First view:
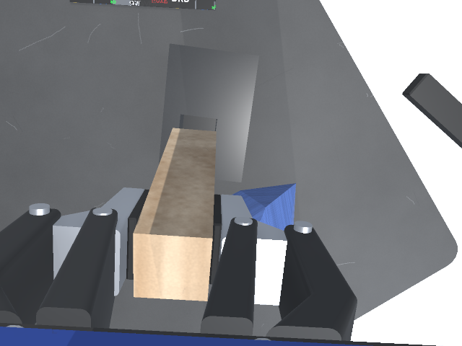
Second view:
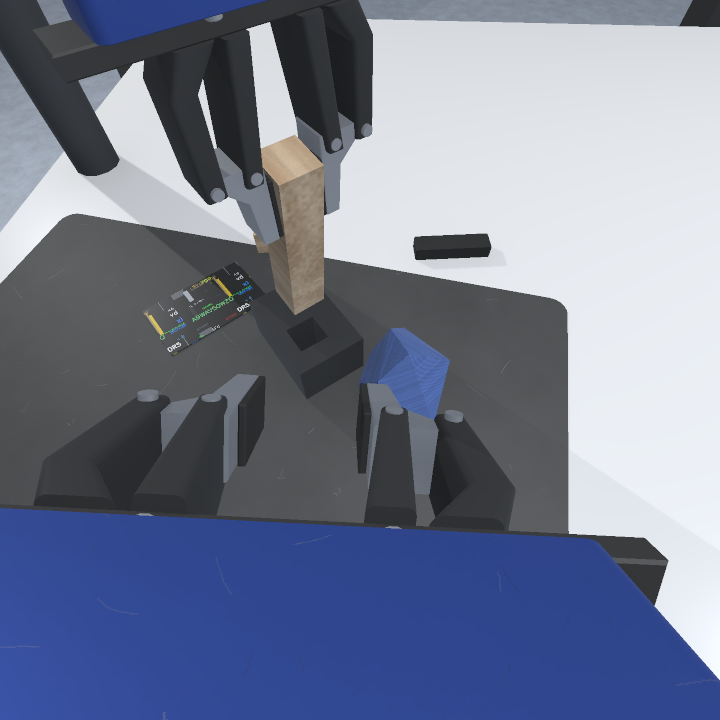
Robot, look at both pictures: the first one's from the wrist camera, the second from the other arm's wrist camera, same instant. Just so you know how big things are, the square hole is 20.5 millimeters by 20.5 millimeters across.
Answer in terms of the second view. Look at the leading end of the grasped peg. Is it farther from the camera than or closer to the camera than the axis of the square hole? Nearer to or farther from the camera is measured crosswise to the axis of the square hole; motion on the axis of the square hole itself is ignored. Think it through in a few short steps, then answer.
Tip at [299, 294], square hole at [307, 333]
Gap along the axis ≈ 40.0 mm
Pushed straight in, it lands at [308, 334]
Its miss has a component of 1.0 px closer to the camera
Scale that way ≈ 1.22 px/mm
Offset = 1.0 / 1.22 = 0.8 mm
Answer: closer
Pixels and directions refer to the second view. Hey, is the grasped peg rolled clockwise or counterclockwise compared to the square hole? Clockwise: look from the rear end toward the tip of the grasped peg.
counterclockwise
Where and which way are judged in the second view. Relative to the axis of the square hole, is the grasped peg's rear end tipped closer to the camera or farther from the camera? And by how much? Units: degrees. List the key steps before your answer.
If it were straight, the grasped peg would be seen about 42° from end-on
It's seen about 34° from end-on
Its rear end leans 42 - 34 = 8° closer to the camera, so its tip points farther from the camera
Answer: closer, 8°
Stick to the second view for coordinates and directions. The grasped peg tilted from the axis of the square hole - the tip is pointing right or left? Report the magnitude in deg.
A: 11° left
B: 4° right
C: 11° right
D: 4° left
D
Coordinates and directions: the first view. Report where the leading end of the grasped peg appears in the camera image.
[193, 150]
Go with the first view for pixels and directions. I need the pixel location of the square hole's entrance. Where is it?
[196, 134]
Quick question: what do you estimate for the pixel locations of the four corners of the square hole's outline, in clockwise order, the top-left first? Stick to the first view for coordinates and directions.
[180, 114], [217, 118], [212, 154], [176, 150]
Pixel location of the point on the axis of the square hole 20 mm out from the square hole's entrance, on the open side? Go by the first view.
[195, 140]
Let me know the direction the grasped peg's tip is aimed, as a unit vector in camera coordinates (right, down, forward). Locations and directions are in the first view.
[-0.02, -0.39, 0.92]
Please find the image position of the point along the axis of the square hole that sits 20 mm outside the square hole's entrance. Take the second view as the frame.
[303, 315]
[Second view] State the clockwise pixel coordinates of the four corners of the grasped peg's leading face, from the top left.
[275, 290], [304, 275], [323, 298], [294, 315]
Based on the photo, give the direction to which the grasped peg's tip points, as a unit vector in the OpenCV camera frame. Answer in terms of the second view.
[-0.08, 0.42, 0.91]
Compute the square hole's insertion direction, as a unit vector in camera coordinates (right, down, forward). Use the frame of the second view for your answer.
[0.01, 0.53, 0.85]
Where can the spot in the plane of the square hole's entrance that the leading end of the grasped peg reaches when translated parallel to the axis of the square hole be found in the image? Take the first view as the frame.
[197, 136]
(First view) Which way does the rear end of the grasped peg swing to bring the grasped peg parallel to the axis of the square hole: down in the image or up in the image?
up
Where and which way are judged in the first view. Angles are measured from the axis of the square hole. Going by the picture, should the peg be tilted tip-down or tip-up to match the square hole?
tip-down
